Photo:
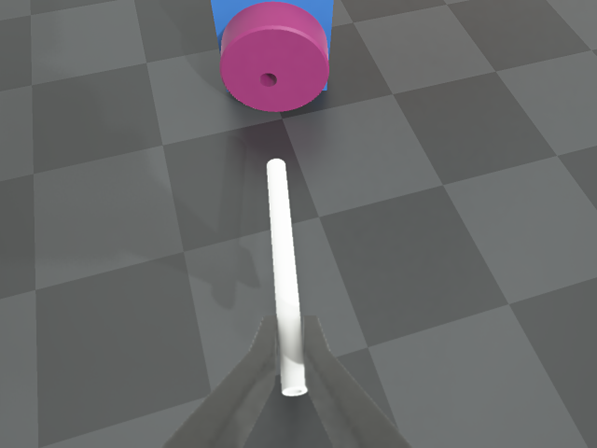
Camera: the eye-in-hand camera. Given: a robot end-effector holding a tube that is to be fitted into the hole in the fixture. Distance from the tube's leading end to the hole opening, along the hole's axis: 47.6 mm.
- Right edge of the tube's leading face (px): x=285, y=165
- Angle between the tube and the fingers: 46°
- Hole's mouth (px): x=268, y=79
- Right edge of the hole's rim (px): x=277, y=80
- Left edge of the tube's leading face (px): x=266, y=165
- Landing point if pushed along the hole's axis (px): x=275, y=76
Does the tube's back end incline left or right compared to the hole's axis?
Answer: Right
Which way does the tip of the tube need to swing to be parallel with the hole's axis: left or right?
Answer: Right
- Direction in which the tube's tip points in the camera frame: [-0.09, -0.80, 0.59]
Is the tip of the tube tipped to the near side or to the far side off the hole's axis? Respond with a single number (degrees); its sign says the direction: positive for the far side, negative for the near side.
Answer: 7
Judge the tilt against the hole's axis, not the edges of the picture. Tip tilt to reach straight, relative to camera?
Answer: 7° toward the camera.
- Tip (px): x=275, y=165
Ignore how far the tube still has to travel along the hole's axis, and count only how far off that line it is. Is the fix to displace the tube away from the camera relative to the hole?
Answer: Yes
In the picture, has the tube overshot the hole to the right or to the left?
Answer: It has overshot to the right.
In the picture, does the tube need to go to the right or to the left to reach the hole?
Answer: It needs to go to the left.
